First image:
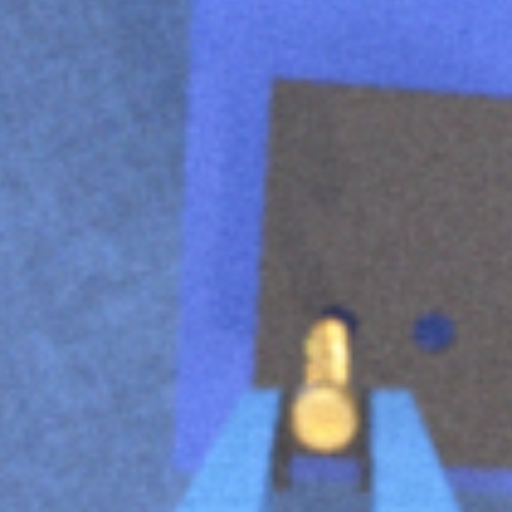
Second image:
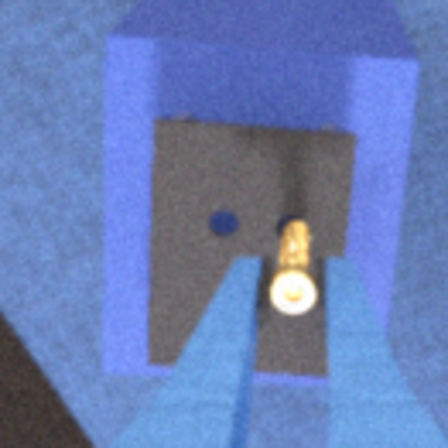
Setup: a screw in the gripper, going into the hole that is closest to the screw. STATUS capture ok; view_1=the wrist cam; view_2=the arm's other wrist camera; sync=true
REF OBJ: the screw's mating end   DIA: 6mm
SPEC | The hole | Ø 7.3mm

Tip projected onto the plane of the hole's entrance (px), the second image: [296, 227]
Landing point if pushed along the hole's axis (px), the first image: [329, 328]
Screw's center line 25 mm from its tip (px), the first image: [325, 407]
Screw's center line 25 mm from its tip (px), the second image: [293, 283]
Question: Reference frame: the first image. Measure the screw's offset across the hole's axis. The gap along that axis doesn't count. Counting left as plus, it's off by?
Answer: 1.2 mm
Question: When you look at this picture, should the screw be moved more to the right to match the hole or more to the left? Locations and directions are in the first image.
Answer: right
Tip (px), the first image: [329, 336]
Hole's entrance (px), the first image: [337, 326]
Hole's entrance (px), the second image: [291, 228]
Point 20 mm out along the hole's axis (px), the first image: [335, 379]
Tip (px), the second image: [296, 232]
